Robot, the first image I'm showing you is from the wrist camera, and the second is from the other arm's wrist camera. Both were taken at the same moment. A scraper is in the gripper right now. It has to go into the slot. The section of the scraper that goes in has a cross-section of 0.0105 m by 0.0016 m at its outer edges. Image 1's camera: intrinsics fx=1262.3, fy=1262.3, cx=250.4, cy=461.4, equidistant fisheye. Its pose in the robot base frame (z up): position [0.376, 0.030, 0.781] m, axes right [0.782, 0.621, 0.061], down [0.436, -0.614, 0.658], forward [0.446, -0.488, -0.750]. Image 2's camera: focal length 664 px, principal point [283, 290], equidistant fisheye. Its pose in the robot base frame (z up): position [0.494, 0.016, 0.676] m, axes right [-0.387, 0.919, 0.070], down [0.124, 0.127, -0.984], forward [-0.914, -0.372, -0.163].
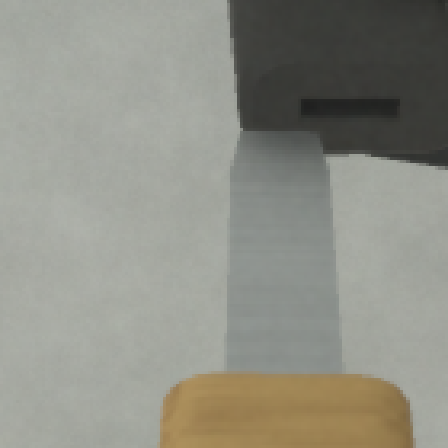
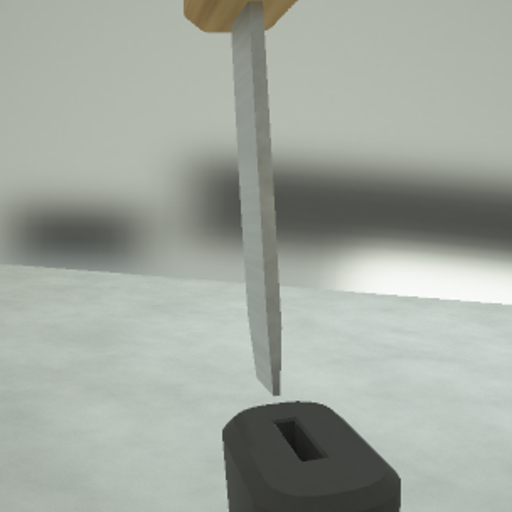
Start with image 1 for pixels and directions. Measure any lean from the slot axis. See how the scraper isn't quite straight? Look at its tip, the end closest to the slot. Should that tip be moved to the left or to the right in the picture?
Left
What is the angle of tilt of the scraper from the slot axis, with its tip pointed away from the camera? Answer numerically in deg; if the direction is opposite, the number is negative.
1
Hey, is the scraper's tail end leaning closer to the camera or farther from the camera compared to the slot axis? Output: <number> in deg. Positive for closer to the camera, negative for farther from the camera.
1
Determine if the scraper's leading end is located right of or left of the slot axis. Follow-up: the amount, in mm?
9 mm left
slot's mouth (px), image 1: [350, 109]
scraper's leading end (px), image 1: [278, 134]
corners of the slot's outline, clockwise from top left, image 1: [301, 100], [400, 100], [398, 118], [300, 118]
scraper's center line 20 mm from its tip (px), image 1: [281, 241]
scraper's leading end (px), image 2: [267, 386]
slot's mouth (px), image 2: [298, 437]
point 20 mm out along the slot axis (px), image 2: [290, 256]
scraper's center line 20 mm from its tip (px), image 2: [257, 217]
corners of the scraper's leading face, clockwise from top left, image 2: [256, 378], [262, 377], [280, 395], [273, 396]
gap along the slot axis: 3 mm
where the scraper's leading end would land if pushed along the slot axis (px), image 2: [269, 412]
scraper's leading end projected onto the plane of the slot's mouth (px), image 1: [276, 118]
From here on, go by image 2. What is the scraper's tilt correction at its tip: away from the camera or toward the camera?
The tip needs 3° away from the camera.
